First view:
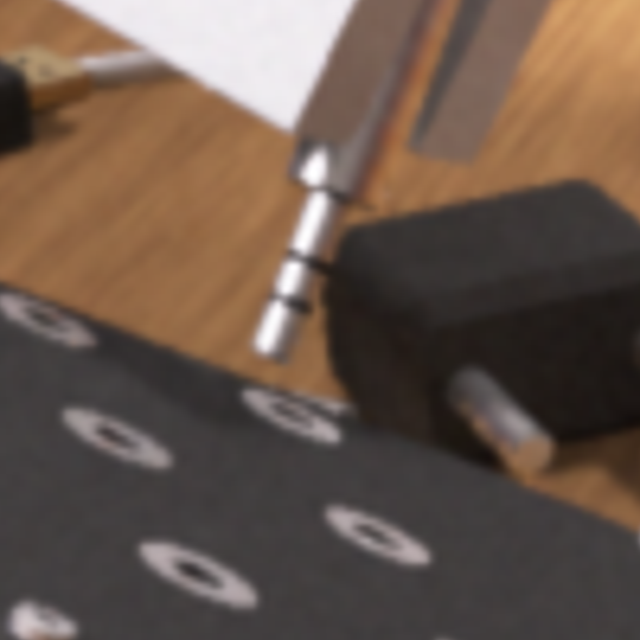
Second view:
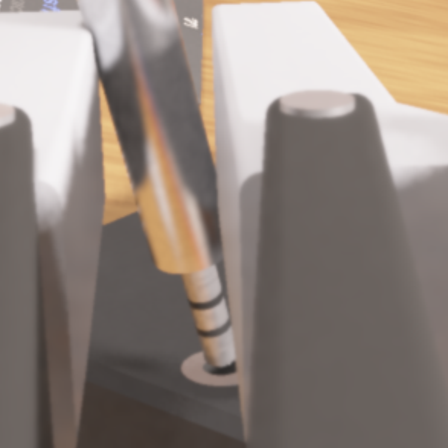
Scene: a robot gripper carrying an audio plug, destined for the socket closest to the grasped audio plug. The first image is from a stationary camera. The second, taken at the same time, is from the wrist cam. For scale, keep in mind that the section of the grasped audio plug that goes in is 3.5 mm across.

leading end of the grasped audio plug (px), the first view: (270, 359)
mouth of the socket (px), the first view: (291, 415)
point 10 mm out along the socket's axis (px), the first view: (346, 303)
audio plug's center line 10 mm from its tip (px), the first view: (314, 241)
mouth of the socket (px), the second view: (221, 367)
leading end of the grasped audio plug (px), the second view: (222, 358)
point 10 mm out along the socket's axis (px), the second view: (219, 280)
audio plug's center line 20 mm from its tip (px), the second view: (178, 197)
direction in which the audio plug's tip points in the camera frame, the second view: [0.22, 0.83, 0.50]
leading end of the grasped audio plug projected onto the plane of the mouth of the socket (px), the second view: (222, 384)
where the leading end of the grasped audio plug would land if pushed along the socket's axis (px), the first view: (254, 392)
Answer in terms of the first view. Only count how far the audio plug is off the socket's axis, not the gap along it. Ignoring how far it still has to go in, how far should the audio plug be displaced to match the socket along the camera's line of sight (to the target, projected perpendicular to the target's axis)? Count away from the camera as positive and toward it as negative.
-2 mm
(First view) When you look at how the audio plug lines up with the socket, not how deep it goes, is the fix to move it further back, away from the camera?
No
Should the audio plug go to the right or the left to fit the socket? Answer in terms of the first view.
It should go to the right.
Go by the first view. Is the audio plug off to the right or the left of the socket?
It's off to the left.
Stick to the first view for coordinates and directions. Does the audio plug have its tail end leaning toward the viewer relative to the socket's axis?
no
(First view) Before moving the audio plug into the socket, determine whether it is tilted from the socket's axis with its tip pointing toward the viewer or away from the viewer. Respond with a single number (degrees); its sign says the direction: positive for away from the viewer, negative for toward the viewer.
-15
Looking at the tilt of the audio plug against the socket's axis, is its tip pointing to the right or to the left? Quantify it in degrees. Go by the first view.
right, 5°
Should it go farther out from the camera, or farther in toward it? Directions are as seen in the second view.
Farther out from the camera, 4 mm.
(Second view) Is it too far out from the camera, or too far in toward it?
Too far in toward the camera, 4 mm.
